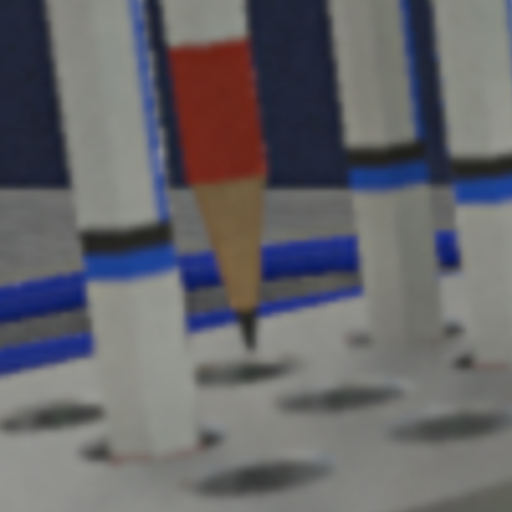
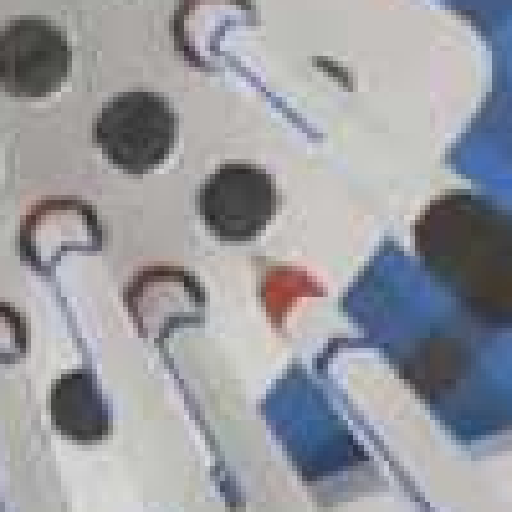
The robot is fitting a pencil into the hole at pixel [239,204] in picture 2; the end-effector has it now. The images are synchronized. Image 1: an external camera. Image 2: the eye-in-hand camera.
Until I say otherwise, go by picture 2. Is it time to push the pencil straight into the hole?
No. Move the pencil 3 mm to the left and 7 mm toward the top of the picture. Then guide it straight in.
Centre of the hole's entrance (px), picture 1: (241,370)
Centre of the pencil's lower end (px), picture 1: (251,350)
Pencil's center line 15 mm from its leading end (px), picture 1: (227,176)
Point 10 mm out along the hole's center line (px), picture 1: (226,251)
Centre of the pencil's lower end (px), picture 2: (255,256)
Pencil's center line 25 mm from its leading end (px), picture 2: (307,320)
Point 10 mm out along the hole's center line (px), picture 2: (257,226)
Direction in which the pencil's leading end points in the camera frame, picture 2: [-0.02, -0.29, 0.96]
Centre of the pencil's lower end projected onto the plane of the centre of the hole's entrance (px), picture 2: (255,256)
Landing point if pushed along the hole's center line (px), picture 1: (251,352)

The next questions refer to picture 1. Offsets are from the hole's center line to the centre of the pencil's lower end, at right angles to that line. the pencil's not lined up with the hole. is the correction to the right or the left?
to the left

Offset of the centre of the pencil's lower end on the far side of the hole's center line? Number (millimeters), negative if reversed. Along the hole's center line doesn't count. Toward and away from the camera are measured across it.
7

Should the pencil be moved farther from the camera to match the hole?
No
